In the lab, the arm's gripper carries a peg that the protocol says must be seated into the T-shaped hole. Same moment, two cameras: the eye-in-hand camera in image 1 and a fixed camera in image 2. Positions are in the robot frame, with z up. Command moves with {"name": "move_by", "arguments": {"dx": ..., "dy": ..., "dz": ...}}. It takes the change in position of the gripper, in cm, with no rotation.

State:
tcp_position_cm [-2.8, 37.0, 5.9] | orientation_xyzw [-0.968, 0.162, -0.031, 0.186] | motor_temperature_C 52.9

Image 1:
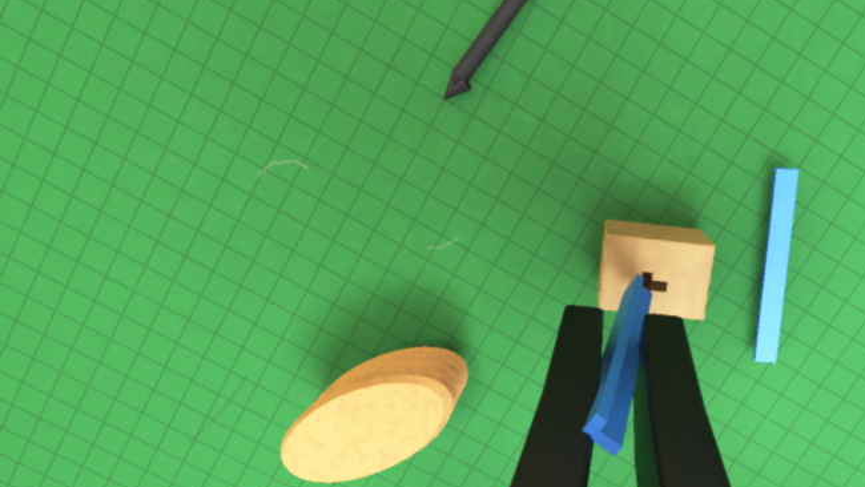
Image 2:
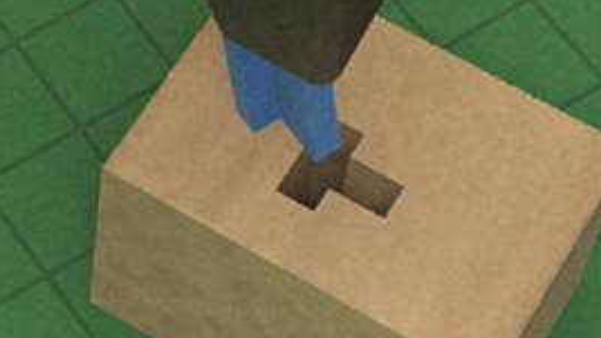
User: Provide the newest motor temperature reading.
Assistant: 52.9 C
